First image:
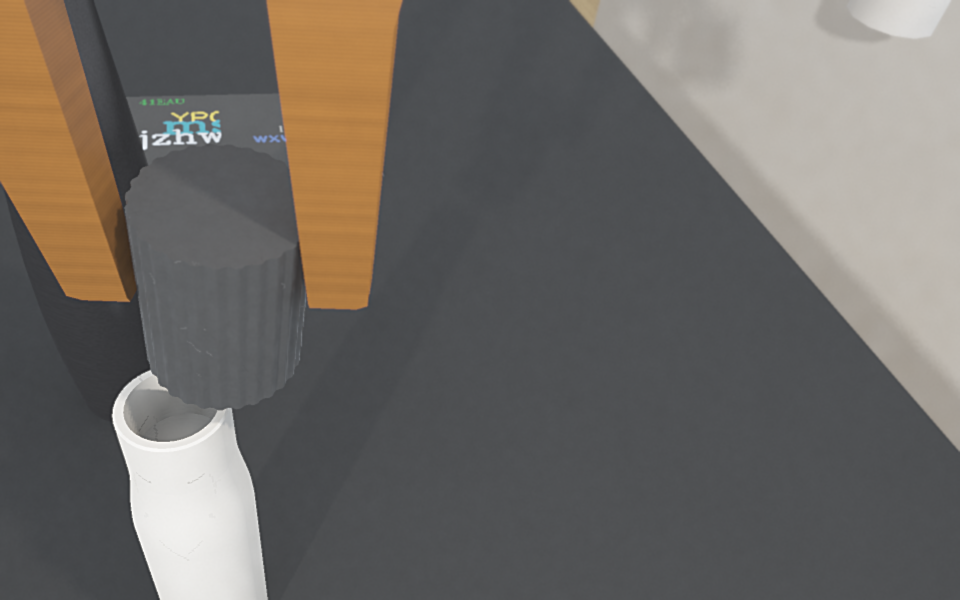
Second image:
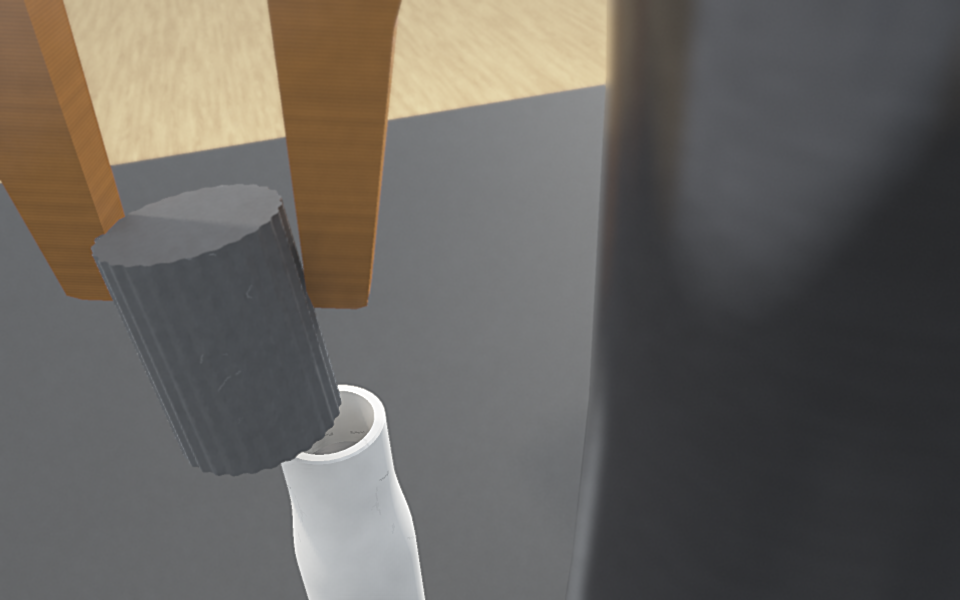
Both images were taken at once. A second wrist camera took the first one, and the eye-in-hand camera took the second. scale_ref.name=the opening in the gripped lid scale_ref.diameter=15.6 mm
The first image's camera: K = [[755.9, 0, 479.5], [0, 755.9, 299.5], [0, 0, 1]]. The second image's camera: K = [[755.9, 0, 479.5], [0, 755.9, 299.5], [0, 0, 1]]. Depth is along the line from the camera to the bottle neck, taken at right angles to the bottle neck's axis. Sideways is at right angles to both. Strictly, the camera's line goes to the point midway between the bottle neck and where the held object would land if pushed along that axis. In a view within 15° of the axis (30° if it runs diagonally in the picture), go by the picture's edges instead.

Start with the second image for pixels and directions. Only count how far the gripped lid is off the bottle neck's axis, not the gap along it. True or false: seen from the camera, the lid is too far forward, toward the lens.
True
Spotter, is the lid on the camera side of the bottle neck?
Yes
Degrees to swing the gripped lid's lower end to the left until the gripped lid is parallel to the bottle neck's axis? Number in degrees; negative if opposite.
4
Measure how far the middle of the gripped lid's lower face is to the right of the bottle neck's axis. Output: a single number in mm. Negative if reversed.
-8
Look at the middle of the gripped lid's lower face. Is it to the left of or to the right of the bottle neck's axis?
left
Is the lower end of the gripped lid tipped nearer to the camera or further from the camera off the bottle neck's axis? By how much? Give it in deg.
6° nearer
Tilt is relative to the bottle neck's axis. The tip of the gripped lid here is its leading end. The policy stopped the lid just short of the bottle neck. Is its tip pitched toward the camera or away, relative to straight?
Its tip is pitched toward the camera.
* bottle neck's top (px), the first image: (172, 404)
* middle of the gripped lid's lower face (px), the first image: (226, 347)
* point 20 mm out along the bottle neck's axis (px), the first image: (147, 297)
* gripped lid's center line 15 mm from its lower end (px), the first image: (224, 273)
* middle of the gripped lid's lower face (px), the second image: (262, 419)
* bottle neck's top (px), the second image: (329, 421)
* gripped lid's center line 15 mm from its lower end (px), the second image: (223, 314)
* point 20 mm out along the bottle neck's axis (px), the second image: (301, 296)
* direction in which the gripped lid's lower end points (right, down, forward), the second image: [0.14, 0.85, 0.51]
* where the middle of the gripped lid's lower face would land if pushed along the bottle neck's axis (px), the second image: (272, 453)
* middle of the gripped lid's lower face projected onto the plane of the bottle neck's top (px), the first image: (230, 376)
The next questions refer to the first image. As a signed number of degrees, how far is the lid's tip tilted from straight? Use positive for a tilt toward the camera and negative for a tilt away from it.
-6°
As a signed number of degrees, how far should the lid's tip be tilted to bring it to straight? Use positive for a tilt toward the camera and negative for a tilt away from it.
+6°
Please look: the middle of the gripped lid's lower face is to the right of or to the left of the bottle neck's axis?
right
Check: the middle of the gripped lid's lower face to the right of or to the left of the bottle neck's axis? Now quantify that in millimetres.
8 mm right
